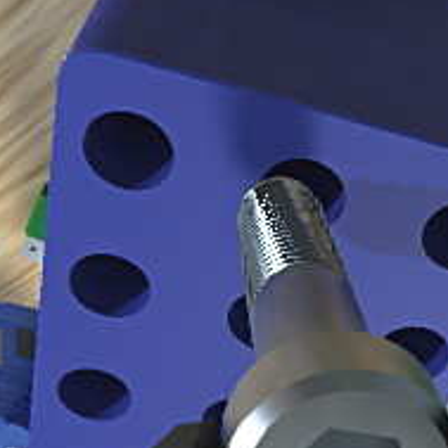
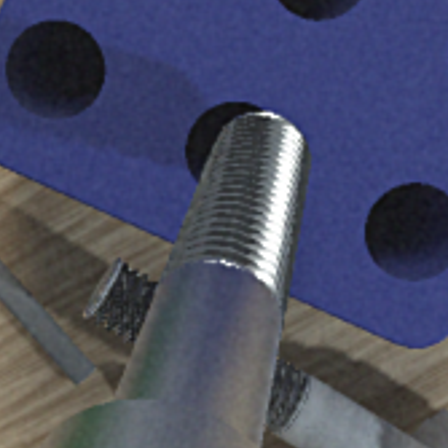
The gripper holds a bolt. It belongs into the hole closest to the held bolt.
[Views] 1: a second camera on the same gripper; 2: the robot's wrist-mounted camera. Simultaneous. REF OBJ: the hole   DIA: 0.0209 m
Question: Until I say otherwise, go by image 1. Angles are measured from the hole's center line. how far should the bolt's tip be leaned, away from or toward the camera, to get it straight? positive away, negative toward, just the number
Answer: -19°
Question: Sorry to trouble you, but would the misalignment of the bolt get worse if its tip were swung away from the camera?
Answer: Yes
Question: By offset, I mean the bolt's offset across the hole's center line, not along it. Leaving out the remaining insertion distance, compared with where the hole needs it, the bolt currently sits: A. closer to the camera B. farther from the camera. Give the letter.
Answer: B
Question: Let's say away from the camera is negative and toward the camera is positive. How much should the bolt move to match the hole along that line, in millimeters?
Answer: +1 mm
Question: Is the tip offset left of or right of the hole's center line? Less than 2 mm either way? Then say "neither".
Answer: left
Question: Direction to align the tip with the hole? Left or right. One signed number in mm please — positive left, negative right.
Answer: -5
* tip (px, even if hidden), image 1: [280, 216]
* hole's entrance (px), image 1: [302, 196]
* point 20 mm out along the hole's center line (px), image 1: [296, 245]
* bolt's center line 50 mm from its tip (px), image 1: [298, 291]
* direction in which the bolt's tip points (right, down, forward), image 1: [-0.19, -0.42, 0.89]
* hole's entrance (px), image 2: [235, 151]
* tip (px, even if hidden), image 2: [262, 155]
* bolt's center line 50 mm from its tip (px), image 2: [228, 275]
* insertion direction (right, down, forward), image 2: [0.02, -0.07, 1.00]
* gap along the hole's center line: 8 mm
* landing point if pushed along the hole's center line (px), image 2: [258, 151]
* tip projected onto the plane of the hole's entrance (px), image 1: [282, 198]
